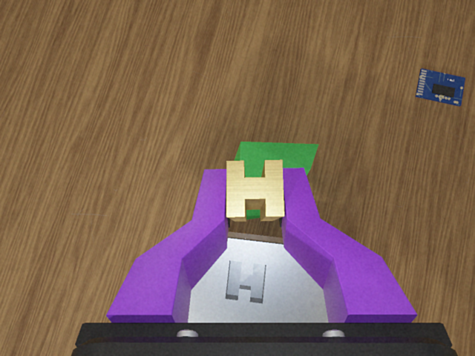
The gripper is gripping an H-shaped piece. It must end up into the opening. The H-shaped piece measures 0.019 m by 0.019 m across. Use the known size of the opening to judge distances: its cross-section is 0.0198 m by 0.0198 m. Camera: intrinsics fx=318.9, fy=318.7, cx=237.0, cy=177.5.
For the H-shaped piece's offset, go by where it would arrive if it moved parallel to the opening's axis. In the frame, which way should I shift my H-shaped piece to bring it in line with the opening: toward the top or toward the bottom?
bottom
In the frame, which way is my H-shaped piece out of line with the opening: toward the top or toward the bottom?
top
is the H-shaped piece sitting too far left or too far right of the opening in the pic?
too far right
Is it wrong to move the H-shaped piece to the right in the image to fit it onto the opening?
Yes
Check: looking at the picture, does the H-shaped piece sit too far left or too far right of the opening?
Too far right
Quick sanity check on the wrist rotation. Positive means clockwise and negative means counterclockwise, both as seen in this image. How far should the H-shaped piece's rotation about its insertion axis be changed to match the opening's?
7°
